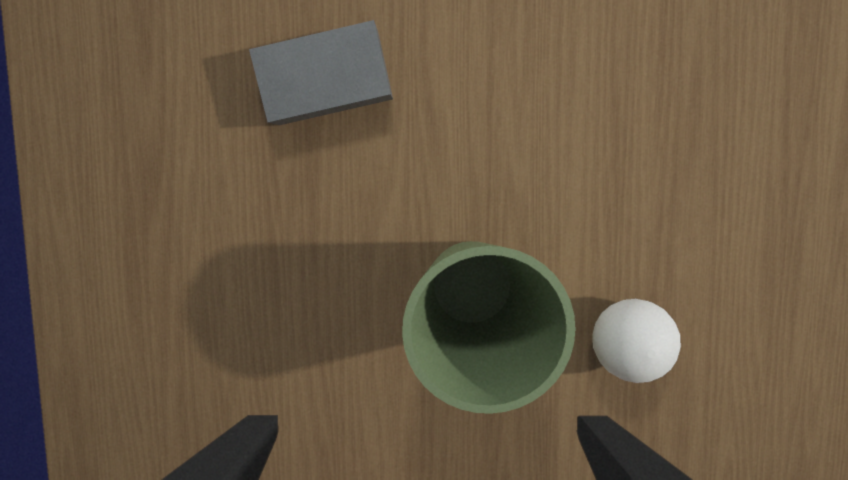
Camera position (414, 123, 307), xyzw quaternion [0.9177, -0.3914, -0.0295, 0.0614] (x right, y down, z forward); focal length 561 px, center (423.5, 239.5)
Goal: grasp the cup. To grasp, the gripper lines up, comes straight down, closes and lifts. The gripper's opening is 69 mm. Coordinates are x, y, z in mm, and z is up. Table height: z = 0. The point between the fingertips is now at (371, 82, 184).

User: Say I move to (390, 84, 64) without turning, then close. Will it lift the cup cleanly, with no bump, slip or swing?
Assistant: No.

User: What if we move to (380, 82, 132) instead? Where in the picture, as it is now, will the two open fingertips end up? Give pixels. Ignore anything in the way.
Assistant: (339, 329) and (554, 329)

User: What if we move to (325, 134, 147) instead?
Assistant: (75, 355) and (308, 356)

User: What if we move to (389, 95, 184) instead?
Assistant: (286, 332) and (591, 332)

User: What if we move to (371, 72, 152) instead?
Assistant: (332, 394) and (571, 394)

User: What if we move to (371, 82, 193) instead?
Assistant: (266, 442) and (588, 443)

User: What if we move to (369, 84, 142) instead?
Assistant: (304, 361) and (529, 361)

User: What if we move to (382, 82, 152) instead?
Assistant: (332, 346) and (573, 346)
